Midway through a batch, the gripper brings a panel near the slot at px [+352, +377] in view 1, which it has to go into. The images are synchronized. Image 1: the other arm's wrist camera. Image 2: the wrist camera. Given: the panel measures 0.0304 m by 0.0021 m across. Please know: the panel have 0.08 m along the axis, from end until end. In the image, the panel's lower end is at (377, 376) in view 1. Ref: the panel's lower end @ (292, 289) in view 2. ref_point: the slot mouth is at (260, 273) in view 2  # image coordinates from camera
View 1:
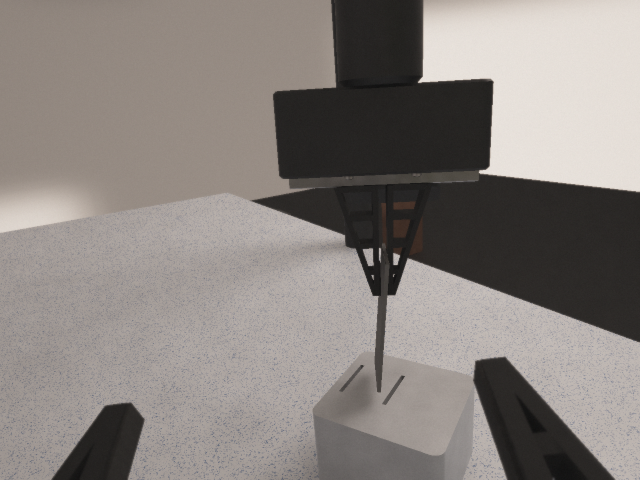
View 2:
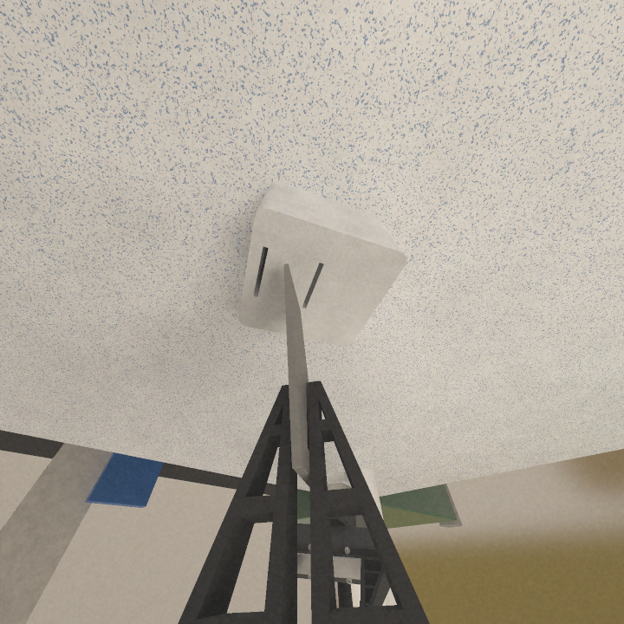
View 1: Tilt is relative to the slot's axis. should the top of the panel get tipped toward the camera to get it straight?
no
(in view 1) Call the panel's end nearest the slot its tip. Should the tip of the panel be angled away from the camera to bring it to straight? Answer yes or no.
no
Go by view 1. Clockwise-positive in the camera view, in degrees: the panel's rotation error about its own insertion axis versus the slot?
-27°
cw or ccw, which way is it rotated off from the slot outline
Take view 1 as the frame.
ccw
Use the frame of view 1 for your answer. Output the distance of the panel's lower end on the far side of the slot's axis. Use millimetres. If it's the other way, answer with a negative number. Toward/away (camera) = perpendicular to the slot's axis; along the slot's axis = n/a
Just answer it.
-8.0
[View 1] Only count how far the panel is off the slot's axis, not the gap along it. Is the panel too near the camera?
Yes
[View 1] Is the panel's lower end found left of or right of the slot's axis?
Right
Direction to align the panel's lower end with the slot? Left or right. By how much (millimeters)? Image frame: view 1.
15.7 mm left
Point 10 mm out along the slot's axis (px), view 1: (351, 364)
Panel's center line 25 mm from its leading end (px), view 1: (379, 340)
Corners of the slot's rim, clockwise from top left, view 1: (361, 364), (364, 365), (342, 392), (338, 391)
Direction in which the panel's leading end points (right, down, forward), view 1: [-0.01, 0.94, 0.34]
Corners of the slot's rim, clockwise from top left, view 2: (263, 246), (268, 247), (257, 297), (253, 296)
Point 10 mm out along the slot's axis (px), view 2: (257, 285)
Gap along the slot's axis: 6.3 mm
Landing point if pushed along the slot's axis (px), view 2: (293, 282)
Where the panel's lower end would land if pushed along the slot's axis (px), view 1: (377, 384)
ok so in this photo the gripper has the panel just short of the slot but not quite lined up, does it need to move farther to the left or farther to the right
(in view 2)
farther to the left
